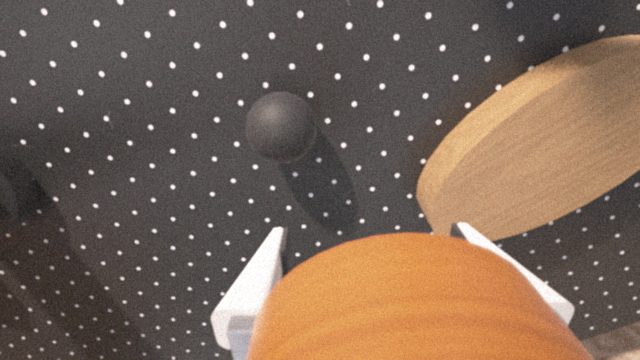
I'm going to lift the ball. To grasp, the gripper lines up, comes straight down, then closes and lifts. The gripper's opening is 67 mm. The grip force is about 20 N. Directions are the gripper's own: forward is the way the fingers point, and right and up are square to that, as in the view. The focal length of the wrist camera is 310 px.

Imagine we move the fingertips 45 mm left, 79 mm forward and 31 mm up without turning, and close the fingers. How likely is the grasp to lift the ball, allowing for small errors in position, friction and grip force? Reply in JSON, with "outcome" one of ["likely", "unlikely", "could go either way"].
{"outcome": "likely"}

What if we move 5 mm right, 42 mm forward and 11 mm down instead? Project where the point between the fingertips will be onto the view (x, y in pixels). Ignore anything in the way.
(366, 207)

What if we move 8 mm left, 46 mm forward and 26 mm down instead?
(343, 225)
